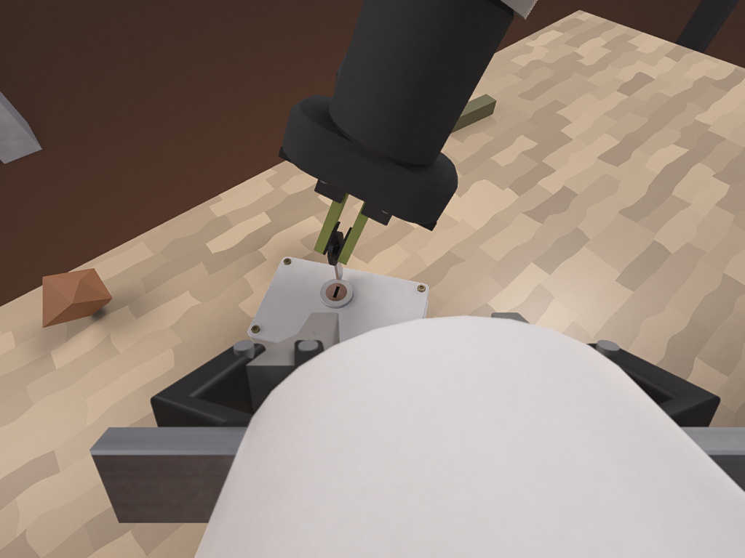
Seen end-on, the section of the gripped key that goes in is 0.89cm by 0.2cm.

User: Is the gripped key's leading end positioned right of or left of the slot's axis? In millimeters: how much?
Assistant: 4.6 mm right
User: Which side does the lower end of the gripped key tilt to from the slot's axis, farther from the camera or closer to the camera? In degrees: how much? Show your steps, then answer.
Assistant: Lower end at (340, 277)
30 mm back along its center line: (336, 251)
If it were straight, that would be at (336, 251)
The difference has a component of 0.1 px farther from the camera
At about 1.23 px/mm, that's 0.1 / 1.23 = 0.1 mm
Its rear end leans asin(0.1 / 30) = 0° that way
=> 0°
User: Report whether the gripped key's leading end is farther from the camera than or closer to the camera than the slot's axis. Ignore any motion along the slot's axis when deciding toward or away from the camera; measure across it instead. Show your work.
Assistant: Lower end at (340, 277), slot at (336, 292)
Gap along the axis ≈ 1.5 mm
Pushed straight in, it lands at (340, 278)
Its miss has a component of 12.6 px farther from the camera
Scale that way ≈ 1.19 px/mm
Offset = 12.6 / 1.19 = 10.6 mm
=> Farther
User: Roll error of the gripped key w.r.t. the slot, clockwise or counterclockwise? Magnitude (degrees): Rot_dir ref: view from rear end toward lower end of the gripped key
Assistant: 4° clockwise
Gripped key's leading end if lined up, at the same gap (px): (336, 290)
